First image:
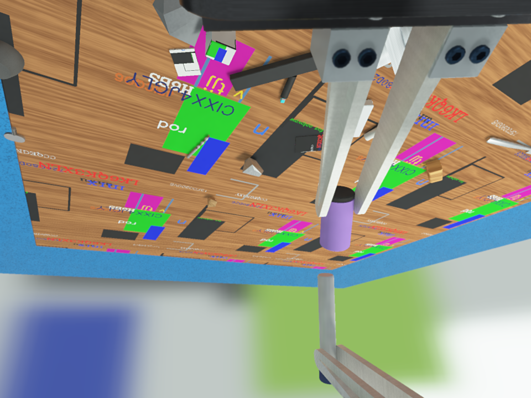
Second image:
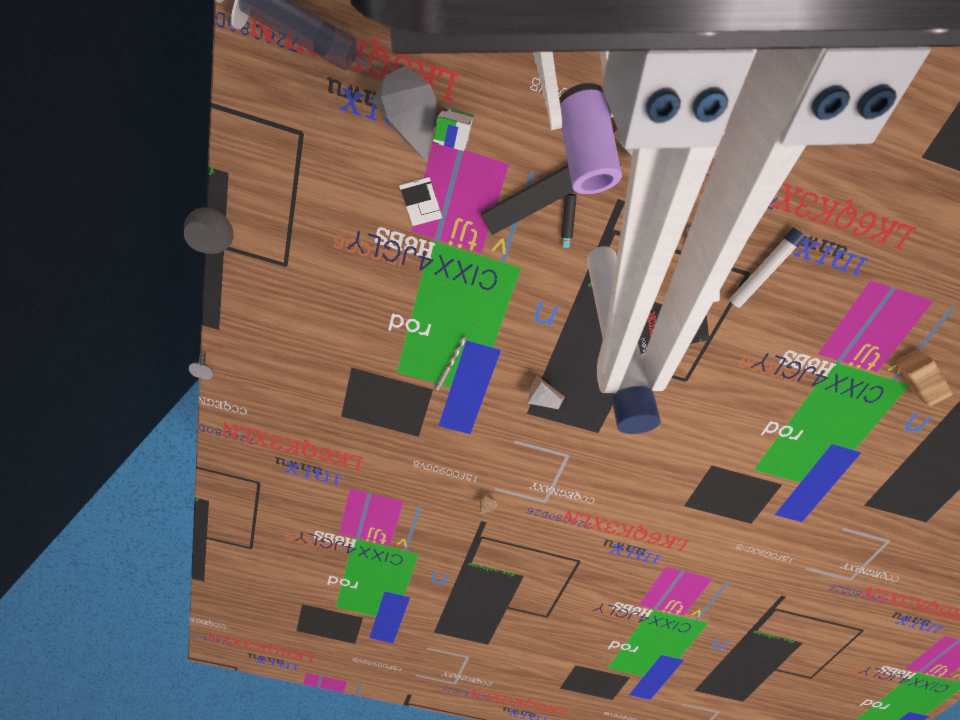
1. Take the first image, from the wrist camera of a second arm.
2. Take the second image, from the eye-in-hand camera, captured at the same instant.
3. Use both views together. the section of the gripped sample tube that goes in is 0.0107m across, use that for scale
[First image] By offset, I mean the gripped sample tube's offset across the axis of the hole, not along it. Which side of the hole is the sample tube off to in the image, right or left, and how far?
Left, 4.3 mm
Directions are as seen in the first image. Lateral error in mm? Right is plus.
-4.3 mm
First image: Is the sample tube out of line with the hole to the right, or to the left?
left
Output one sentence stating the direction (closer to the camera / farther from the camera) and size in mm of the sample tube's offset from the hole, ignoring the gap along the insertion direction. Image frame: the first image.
The sample tube is 2.8 mm farther from the camera.
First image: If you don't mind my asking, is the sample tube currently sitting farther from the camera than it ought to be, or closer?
farther
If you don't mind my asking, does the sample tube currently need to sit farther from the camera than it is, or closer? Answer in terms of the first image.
closer
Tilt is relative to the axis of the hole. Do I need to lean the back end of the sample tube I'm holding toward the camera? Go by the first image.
No.
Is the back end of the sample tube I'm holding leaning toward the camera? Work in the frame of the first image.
Yes.
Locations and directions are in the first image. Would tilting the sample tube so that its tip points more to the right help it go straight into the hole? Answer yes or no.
yes
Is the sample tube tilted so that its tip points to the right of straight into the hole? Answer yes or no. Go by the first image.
no
